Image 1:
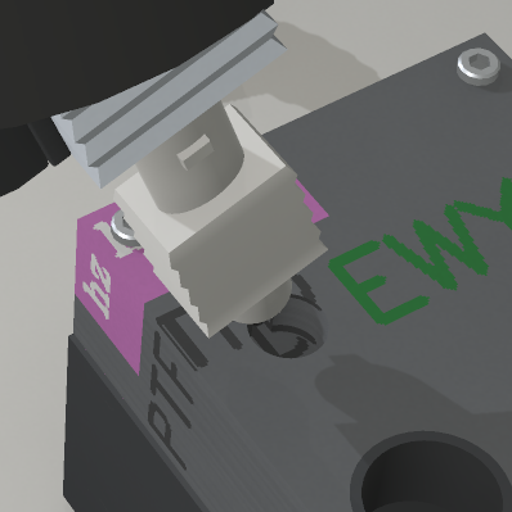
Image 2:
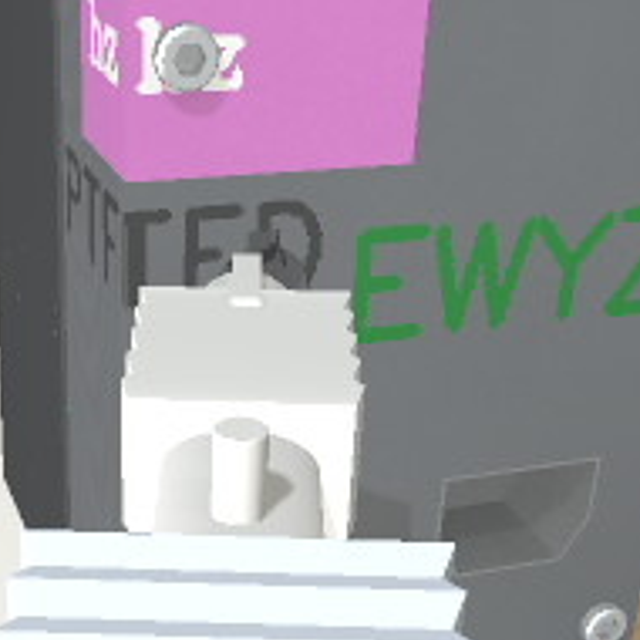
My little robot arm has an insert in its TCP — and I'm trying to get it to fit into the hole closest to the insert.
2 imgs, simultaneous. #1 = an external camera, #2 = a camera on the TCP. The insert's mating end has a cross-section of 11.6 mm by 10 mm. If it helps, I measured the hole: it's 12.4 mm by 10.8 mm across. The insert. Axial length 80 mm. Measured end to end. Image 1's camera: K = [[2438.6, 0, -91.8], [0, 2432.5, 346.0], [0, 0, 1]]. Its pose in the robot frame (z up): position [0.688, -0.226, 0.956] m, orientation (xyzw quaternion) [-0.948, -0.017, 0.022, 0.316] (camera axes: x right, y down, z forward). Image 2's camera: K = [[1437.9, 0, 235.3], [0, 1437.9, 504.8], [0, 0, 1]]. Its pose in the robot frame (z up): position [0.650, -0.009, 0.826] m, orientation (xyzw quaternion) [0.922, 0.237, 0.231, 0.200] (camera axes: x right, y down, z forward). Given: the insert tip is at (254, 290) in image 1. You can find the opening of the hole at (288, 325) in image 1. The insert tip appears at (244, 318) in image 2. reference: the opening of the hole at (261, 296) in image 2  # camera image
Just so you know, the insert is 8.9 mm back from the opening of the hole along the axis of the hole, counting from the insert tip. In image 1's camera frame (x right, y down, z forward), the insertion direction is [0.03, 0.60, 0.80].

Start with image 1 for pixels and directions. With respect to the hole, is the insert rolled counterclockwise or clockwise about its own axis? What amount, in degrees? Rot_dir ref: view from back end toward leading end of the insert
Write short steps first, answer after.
Across its leading end, its midline runs from (225, 312) to (283, 268)
Matched to the hole, that would run from (224, 312) to (283, 269)
So it's rolled about 1° counterclockwise
Answer: 1° counterclockwise
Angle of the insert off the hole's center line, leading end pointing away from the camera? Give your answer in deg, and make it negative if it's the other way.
+14
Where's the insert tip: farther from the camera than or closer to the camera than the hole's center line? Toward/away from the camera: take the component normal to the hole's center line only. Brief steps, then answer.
Image 1: leading end at (254, 290), hole at (288, 325)
Image 2: leading end at (244, 318), hole at (261, 296)
Let g be the gap along the axis, d the offset away from image 1's camera, and s the offset to the right in image 1
s ≈ -4.9 mm
In image 1 it looks 3.8 mm out along the axis: 0.61 g + 0.79 d + 0.01 s = 3.8
In image 2 it looks -2.6 mm across the axis (right is positive): 0.99 d + 0.12 s = -2.6
Solving: g = 8.9 mm, d = -2.0 mm
Answer: closer
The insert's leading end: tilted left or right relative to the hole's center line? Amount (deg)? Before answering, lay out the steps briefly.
Leading end at (254, 290)
50 mm back along its center line: (158, 93)
If it were straight, that would be at (290, 16)
The difference has a component of 118.4 px left
At about 8.96 px/mm, that's 118.4 / 8.96 = 13.2 mm
Its back end leans asin(13.2 / 50) = 15° that way, so its leading end points right
Answer: 15° right
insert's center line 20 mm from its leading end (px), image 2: (241, 410)
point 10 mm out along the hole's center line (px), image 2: (297, 334)
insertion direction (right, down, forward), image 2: [-0.33, -0.48, 0.81]
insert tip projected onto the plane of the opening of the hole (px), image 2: (214, 285)
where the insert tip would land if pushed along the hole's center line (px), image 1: (248, 332)
